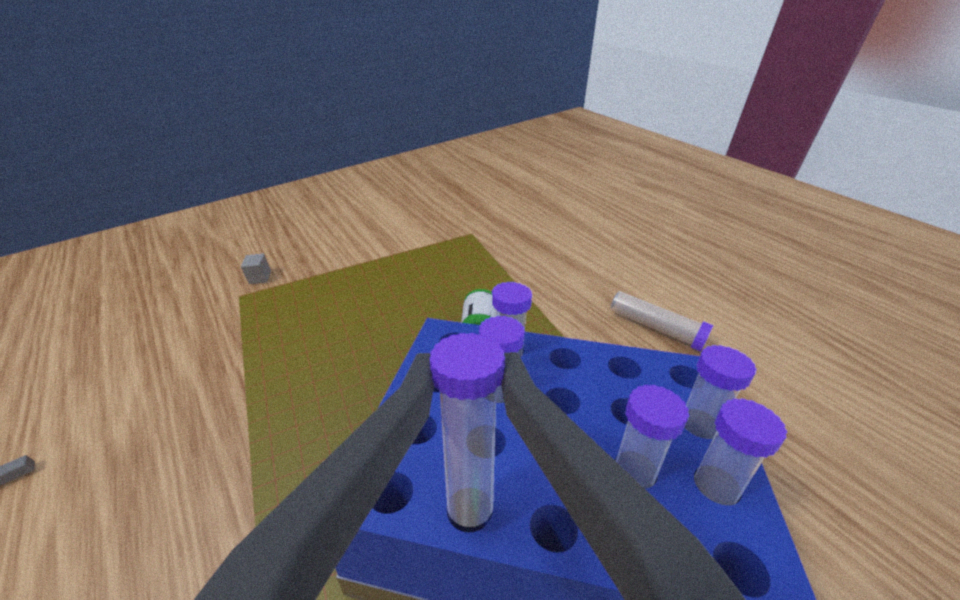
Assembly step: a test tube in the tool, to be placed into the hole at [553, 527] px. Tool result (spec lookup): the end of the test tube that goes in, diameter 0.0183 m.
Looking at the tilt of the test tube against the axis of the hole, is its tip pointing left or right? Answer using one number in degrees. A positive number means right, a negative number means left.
1.2
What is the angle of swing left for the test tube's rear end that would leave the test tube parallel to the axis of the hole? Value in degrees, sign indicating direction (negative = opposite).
-1.2
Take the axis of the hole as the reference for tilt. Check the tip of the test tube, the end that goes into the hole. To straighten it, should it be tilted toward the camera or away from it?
Away from it
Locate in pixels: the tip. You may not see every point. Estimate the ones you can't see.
(470, 505)
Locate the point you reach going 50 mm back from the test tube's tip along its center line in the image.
(468, 417)
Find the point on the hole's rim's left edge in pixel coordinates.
(529, 523)
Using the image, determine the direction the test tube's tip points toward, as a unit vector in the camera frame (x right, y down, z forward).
[0.00, 0.86, 0.52]
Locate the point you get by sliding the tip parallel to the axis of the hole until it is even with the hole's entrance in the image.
(470, 519)
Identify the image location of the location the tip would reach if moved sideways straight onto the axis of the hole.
(556, 514)
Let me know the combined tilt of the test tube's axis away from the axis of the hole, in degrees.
2.5°
